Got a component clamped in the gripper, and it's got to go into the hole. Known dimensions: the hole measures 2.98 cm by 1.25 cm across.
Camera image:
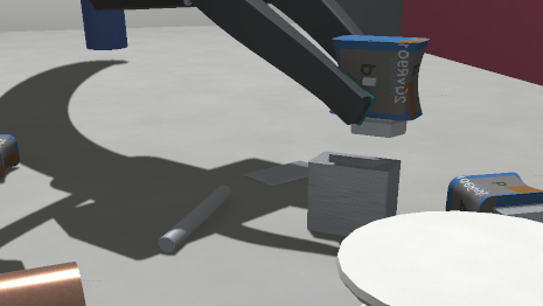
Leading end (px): (374, 133)
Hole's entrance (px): (354, 161)
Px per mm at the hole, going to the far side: 0.6
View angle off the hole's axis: 74°
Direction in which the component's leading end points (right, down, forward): [0.01, 0.90, 0.44]
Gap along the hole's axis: 13 mm
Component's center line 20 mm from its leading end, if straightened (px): (377, 86)
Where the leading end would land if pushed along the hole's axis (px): (372, 162)
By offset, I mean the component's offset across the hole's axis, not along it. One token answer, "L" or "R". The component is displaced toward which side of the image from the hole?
R
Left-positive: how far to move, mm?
8 mm
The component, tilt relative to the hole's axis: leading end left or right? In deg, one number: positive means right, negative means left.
0
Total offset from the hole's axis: 8 mm
